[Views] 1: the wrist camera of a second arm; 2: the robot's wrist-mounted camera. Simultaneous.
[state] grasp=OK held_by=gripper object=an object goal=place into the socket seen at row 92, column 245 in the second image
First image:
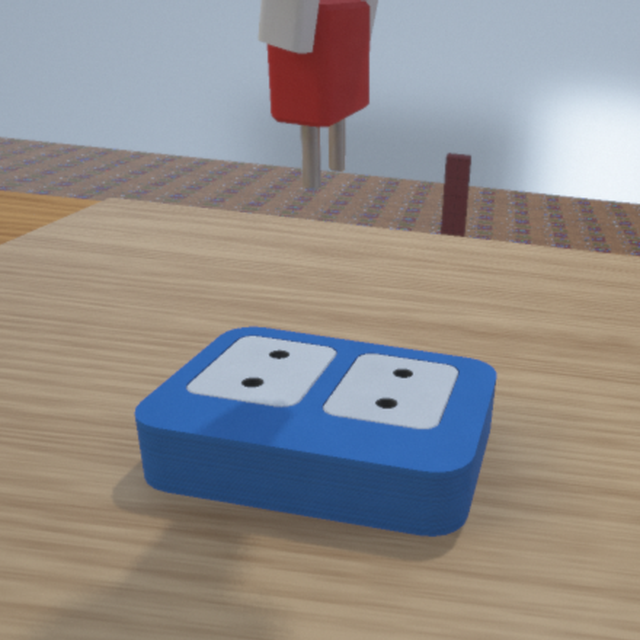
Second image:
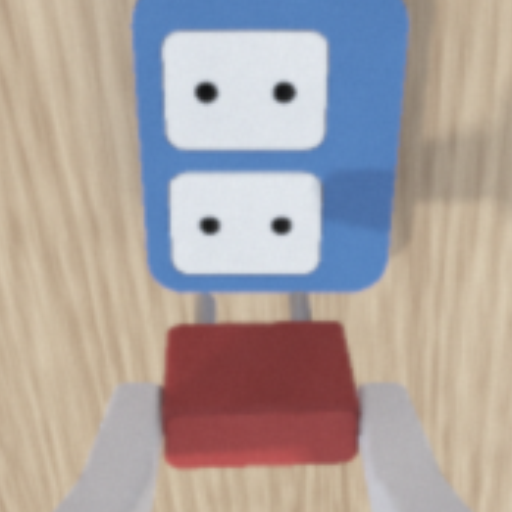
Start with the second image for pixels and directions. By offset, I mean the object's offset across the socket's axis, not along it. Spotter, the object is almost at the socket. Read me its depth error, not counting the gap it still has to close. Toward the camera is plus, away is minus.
-19.8 mm
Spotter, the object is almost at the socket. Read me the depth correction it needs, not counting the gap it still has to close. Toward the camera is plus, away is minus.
+19.8 mm
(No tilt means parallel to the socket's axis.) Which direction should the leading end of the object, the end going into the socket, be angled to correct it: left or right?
right
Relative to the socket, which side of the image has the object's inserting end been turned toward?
Left
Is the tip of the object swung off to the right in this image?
No.
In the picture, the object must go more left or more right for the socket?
More left
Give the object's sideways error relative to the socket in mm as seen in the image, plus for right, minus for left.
+1.6 mm
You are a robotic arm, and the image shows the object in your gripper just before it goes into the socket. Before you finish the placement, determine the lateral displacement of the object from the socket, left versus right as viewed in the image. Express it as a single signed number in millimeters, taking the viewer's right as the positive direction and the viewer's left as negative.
+1.6 mm
